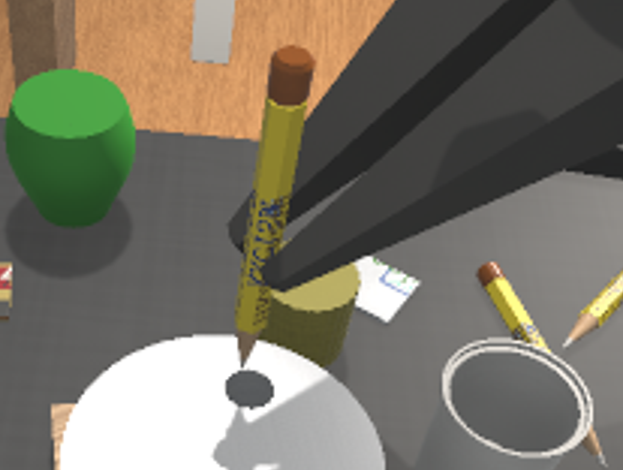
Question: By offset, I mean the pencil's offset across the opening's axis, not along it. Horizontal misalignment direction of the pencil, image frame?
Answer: left

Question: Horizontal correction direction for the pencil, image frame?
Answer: right

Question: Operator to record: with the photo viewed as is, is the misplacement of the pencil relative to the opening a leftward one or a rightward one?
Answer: Leftward
